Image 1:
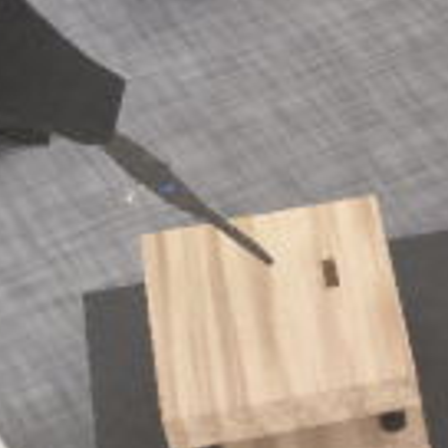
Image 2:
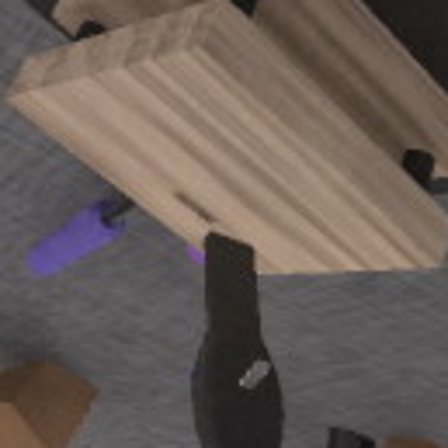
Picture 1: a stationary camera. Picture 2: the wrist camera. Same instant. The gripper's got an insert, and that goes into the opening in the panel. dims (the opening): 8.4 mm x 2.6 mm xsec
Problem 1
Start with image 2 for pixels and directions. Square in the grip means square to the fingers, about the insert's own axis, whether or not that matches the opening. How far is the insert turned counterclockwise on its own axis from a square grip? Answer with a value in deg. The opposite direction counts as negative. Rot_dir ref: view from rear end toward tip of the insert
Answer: -27

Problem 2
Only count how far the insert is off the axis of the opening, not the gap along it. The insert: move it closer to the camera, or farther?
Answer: Farther

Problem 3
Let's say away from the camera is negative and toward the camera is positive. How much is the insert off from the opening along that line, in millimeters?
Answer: +8.5 mm

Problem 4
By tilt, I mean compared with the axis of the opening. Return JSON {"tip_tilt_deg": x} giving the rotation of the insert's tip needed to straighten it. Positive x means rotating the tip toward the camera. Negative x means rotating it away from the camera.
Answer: {"tip_tilt_deg": 29}

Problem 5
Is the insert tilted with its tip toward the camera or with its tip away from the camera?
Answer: It's tilted 29° with its tip away from the camera.

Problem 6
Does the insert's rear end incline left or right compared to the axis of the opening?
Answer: Right

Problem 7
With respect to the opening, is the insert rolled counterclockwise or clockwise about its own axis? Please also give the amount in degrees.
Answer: Counterclockwise, 23°

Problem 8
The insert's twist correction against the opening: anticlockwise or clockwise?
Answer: The twist correction is clockwise.
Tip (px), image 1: (264, 256)
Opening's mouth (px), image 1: (329, 272)
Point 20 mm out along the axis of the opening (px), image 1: (311, 187)
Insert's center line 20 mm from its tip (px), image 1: (185, 197)
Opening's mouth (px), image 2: (195, 208)
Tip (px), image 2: (228, 241)
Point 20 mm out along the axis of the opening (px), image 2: (144, 323)
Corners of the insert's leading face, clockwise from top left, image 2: (208, 229), (254, 245), (248, 253), (203, 236)
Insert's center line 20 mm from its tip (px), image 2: (234, 344)
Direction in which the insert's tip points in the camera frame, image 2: [-0.02, -0.55, 0.84]
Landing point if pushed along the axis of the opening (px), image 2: (244, 204)
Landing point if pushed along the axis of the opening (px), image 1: (271, 282)

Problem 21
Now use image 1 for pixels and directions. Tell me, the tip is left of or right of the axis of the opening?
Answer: Left

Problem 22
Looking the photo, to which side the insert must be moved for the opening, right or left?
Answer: Right

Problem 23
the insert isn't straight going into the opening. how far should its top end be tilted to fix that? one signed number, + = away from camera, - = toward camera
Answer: +2°
